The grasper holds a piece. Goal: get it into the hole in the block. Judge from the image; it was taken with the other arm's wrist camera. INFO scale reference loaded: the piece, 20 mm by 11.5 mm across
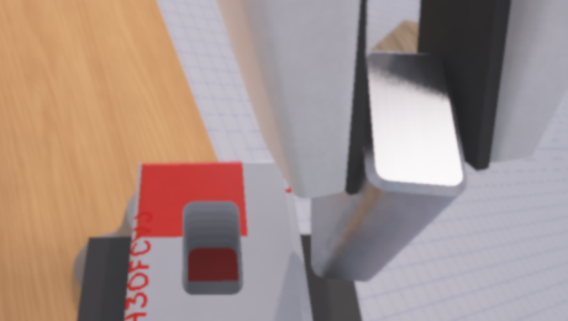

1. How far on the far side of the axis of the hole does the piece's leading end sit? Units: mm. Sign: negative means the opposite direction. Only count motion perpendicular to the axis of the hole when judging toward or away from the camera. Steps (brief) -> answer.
Tip at (340, 227), hole at (211, 245)
Gap along the axis ≈ 4.9 mm
Pushed straight in, it lands at (336, 240)
Its miss has a component of 27.1 px to the far side
Scale that way ≈ 4.56 px/mm
Offset = 27.1 / 4.56 = 5.9 mm
So: 5.9

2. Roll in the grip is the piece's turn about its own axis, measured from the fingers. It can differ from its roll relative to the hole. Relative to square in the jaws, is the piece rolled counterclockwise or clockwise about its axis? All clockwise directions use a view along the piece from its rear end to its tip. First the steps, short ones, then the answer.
Across its tip, its midline runs from (315, 225) to (365, 229)
Square in the fingers, that would run from (316, 232) to (364, 222)
So it's rolled about 17° clockwise
So: Clockwise

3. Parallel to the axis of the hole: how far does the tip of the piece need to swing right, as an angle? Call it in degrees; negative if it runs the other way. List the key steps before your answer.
Tip at (340, 227)
30 mm back along its center line: (379, 164)
If it were straight, that would be at (369, 127)
The difference has a component of 11.2 px right
At about 6.98 px/mm, that's 11.2 / 6.98 = 1.6 mm
Its rear end leans asin(1.6 / 30) = 3° that way, so its tip points left
So: 3

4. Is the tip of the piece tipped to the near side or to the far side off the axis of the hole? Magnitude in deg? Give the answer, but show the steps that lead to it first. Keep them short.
If it were straight, the piece would be seen about 32° from end-on
It's seen about 21° from end-on
Its rear end leans 32 - 21 = 11° to the near side, so its tip points to the far side
So: Far side, 11°

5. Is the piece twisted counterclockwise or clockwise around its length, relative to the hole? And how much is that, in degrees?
Clockwise, 6°

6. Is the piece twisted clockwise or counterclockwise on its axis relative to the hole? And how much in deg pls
Clockwise, 6°

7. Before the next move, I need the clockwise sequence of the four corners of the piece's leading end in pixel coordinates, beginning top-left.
(314, 181), (362, 185), (369, 278), (316, 273)

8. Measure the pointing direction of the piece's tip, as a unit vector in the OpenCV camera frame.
[0.04, 0.54, 0.84]
